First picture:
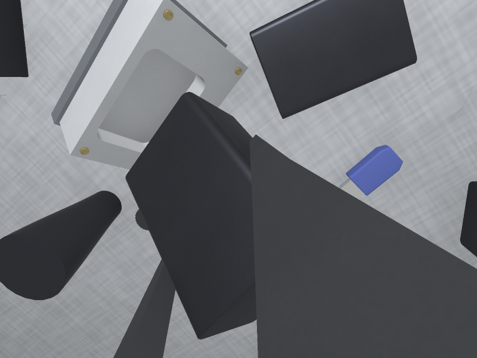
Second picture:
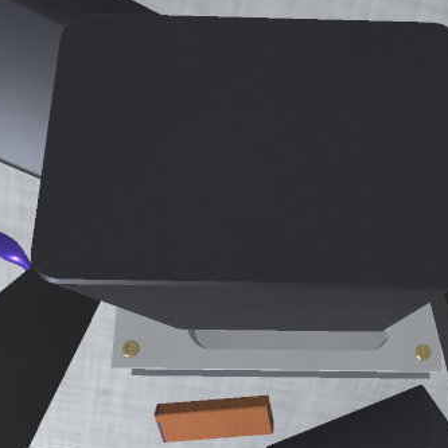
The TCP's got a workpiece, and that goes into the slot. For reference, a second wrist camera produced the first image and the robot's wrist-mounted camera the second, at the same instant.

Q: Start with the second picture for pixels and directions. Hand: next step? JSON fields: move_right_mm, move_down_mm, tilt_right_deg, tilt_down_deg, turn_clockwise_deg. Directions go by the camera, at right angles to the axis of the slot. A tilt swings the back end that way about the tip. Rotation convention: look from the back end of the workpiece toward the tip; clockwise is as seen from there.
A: {"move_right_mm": 1.3, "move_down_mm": -0.1, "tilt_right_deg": 0, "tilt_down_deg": 0, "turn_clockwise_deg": 0}
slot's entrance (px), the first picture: (153,108)
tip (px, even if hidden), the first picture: (181,147)
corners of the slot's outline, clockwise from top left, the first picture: (150,43), (209,82), (155,157), (92,137)
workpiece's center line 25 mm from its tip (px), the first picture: (203,180)
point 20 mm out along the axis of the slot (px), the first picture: (166,128)
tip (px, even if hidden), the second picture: (282,254)
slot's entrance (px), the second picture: (291,277)
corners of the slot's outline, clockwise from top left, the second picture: (195,206), (389,210), (391,351), (185,348)
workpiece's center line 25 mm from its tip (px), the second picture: (277,234)
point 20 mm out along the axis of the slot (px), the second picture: (289,266)
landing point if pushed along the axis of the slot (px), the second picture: (287,277)
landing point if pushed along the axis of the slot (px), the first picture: (154,107)
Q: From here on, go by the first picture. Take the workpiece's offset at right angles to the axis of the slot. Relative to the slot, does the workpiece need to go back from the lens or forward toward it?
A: Back from the lens, 1 mm.
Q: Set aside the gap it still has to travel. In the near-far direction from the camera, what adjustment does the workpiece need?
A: Move it farther from the camera.
